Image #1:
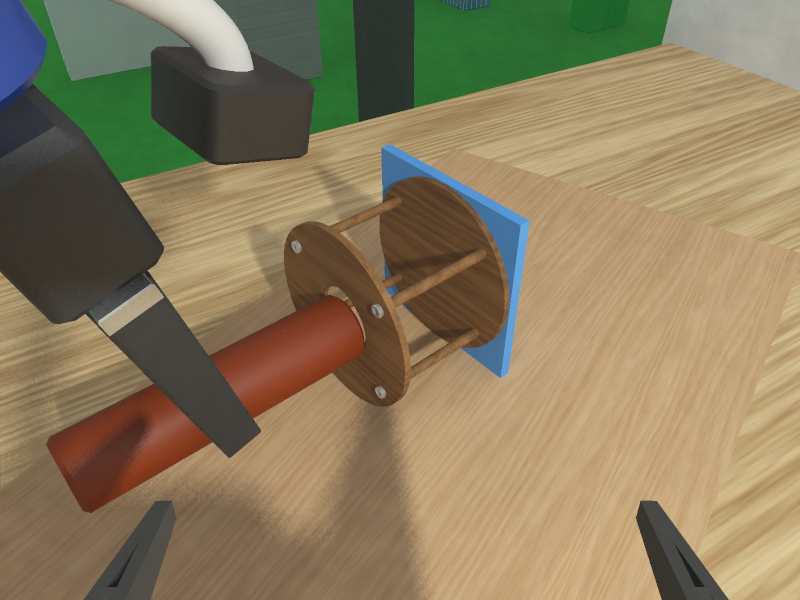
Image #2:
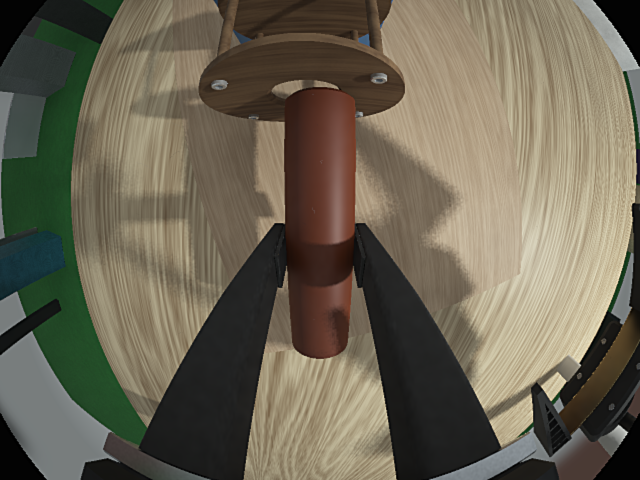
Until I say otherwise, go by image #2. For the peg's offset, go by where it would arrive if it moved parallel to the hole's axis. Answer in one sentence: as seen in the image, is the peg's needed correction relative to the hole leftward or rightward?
Its needed correction is leftward.
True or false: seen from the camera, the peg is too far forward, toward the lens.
True
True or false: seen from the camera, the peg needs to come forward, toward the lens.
False
